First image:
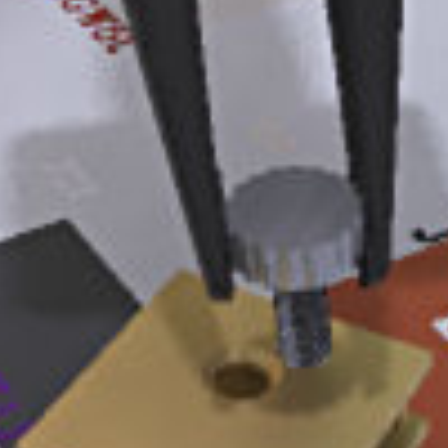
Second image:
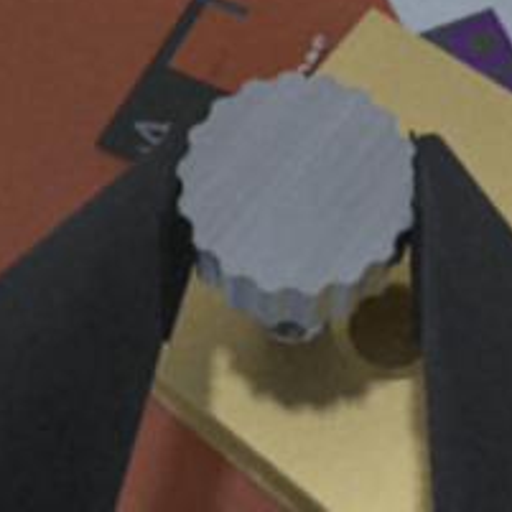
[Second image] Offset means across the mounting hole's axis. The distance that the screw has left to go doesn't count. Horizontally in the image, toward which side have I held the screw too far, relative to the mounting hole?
The left.
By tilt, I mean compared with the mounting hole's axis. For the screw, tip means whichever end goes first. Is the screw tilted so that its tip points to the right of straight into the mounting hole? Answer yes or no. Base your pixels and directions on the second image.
no
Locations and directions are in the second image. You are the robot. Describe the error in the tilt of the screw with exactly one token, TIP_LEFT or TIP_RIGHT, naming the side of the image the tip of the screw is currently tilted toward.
TIP_LEFT
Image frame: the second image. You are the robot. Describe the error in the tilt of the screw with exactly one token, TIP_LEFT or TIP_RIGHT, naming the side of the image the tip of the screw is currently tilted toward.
TIP_LEFT
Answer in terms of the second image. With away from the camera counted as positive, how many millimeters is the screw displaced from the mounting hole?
1 mm
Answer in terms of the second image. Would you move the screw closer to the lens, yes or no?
Yes
